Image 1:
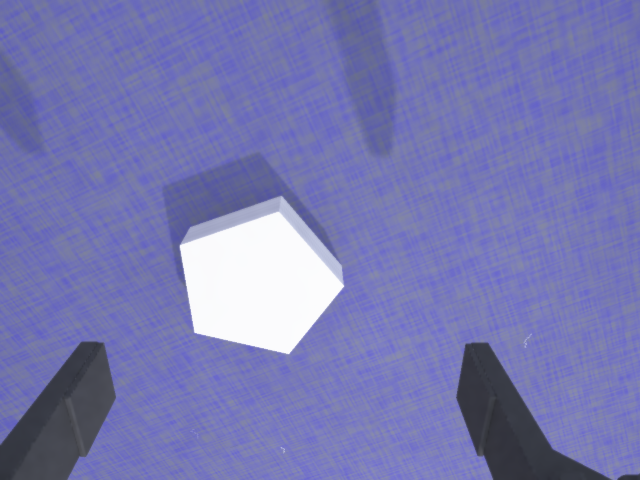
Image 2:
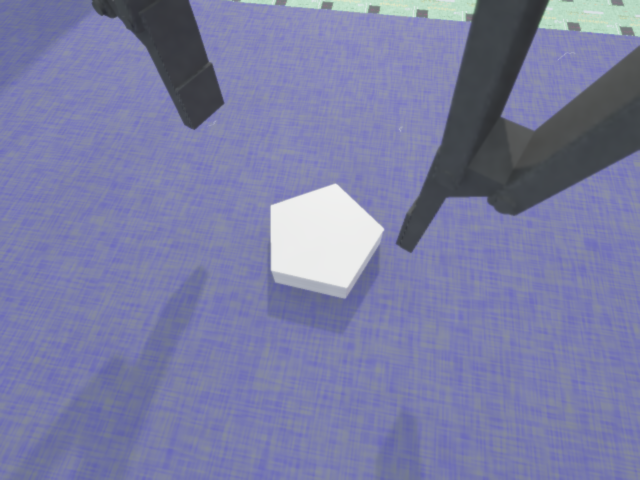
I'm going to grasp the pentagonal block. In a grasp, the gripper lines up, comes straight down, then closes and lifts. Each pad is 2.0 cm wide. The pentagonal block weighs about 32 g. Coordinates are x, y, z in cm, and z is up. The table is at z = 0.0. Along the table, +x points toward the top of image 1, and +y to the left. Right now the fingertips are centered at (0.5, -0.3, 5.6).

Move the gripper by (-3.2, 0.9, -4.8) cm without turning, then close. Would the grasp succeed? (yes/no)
no

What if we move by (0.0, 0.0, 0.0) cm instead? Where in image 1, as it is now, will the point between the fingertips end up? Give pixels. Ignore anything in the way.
(286, 370)

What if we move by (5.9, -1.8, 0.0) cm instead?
(353, 174)

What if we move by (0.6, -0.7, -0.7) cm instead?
(310, 340)

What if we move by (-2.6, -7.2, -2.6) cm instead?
(492, 376)
